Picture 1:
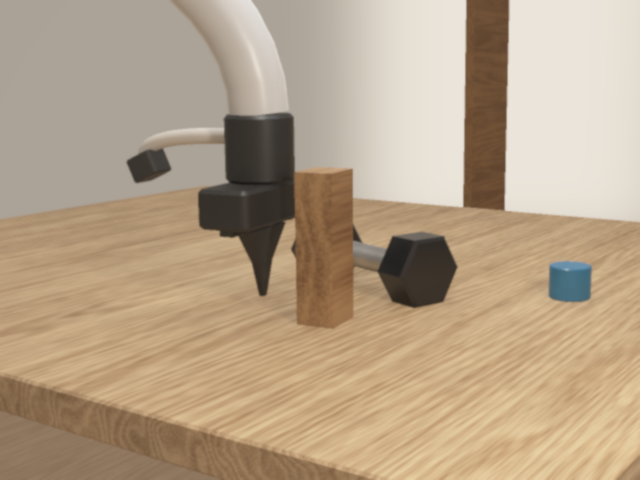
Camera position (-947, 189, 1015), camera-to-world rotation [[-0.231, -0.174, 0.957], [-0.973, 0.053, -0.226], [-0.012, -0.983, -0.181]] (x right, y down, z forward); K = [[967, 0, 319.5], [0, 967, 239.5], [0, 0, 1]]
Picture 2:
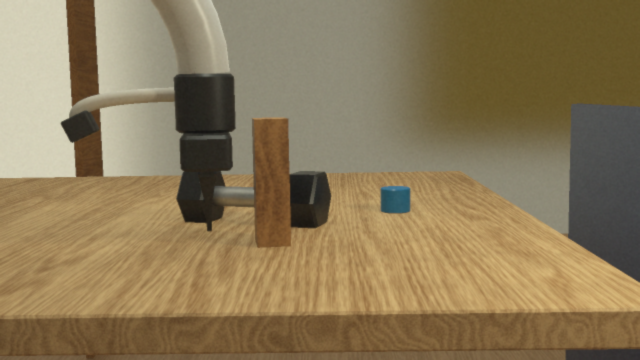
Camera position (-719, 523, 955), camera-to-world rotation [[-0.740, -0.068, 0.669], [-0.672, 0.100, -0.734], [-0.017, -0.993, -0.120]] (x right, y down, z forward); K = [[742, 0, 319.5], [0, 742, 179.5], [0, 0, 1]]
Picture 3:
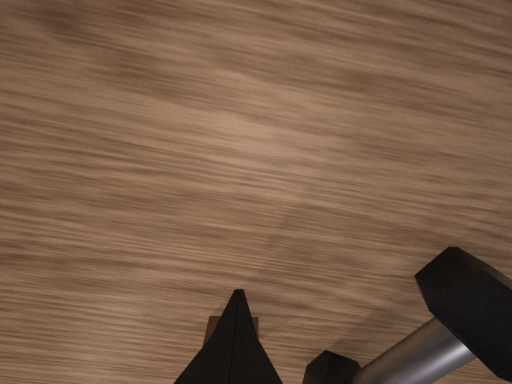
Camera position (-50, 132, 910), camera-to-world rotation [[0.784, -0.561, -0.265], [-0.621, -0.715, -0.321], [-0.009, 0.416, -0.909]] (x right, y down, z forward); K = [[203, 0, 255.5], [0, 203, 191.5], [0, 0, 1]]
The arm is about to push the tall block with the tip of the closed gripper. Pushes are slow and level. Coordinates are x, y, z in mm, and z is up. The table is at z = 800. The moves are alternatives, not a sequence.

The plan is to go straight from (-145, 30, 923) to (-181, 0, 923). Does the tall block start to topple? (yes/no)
yes

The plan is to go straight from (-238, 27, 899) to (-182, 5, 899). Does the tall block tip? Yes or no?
Yes
